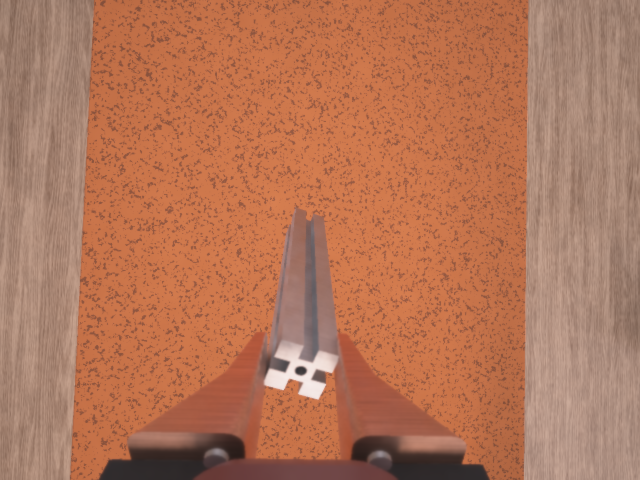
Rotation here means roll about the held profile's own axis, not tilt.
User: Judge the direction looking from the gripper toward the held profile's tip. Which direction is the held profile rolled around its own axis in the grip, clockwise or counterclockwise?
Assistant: Clockwise
